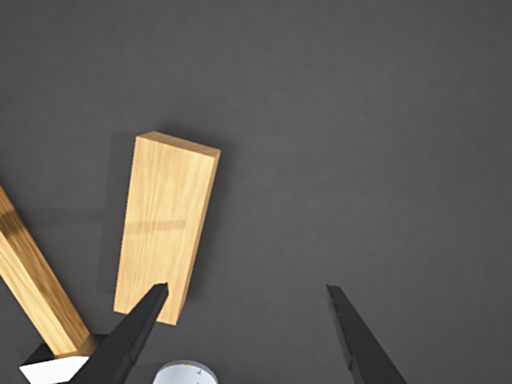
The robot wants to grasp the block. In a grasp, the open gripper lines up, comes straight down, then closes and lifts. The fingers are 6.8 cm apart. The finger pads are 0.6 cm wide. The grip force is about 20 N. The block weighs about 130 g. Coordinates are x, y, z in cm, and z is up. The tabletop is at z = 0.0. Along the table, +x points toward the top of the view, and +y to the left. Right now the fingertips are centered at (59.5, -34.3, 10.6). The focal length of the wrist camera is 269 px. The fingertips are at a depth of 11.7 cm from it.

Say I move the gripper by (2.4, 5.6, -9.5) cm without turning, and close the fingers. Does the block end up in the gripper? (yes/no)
yes

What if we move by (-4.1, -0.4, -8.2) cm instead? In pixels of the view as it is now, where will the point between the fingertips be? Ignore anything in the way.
(258, 262)

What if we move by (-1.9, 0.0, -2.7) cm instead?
(249, 284)

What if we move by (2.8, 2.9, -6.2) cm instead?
(204, 184)
